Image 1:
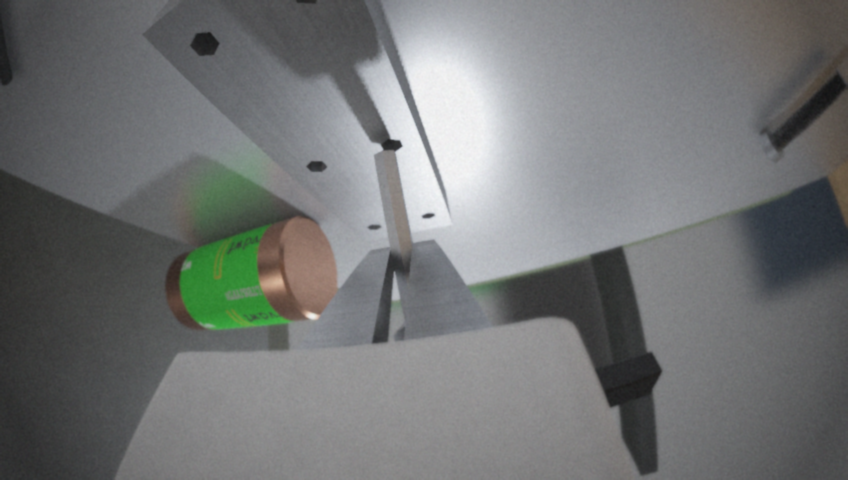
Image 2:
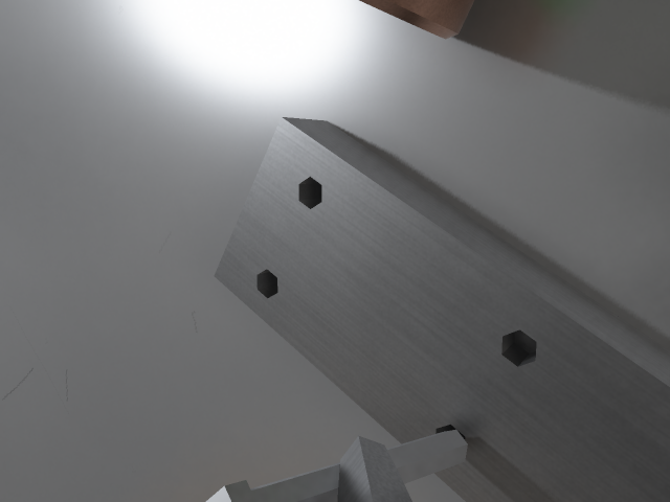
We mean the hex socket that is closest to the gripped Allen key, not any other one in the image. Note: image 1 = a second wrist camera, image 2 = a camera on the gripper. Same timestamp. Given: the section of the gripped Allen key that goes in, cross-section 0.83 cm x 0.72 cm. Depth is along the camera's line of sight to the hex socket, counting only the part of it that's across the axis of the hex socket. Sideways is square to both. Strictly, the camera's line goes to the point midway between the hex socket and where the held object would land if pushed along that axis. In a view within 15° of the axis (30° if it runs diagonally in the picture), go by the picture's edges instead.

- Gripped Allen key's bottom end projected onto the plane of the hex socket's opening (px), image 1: (384, 144)

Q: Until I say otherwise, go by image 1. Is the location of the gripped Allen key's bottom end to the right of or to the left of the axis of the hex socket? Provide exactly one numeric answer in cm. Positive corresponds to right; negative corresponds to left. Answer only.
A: -0.27

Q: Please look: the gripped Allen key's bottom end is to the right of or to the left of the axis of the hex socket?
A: Left
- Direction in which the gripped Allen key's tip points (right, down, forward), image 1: [-0.19, -0.98, 0.06]
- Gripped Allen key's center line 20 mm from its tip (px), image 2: (397, 465)
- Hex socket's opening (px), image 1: (391, 145)

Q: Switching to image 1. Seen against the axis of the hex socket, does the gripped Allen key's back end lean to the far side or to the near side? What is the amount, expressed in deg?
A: 17° to the far side

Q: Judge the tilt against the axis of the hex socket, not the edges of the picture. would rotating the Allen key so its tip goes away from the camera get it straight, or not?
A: yes
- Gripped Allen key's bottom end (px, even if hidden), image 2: (454, 446)

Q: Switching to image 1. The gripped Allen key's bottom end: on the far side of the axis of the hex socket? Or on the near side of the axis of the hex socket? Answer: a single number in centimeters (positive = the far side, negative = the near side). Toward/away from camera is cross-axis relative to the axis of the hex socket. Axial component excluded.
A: -0.11
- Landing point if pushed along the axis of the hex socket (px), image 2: (460, 439)
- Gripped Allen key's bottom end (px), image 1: (384, 153)
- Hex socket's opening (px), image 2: (450, 440)
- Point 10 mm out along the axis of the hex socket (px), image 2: (433, 459)

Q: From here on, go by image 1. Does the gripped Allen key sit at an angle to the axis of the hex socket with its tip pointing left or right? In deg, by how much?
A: 5° left

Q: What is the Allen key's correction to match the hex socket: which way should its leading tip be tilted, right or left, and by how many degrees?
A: Right, 5 degrees
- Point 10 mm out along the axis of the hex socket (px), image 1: (394, 168)

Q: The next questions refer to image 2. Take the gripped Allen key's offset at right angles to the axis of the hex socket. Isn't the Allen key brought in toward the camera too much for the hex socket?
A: Yes

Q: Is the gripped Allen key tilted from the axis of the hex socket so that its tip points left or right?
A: Right

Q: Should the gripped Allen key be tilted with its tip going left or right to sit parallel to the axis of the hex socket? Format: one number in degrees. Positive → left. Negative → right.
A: 18
